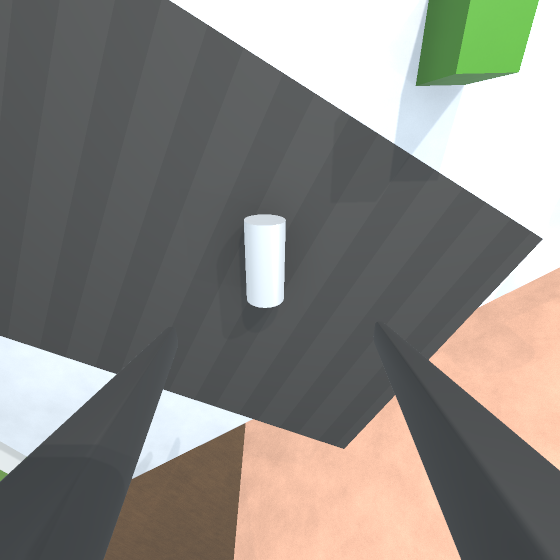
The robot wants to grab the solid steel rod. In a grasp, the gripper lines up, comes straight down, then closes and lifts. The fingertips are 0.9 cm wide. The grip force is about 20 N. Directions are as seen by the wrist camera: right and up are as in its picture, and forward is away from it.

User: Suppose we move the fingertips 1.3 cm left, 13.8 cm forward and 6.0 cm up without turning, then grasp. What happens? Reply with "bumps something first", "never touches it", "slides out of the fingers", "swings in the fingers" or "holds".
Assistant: holds

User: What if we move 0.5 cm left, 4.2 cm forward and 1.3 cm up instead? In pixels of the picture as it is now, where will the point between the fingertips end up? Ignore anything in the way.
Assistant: [267, 295]

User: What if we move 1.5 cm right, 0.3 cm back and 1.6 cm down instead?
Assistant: [312, 373]

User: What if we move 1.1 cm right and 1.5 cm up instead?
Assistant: [301, 295]

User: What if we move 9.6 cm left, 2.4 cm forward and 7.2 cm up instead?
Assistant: [80, 177]
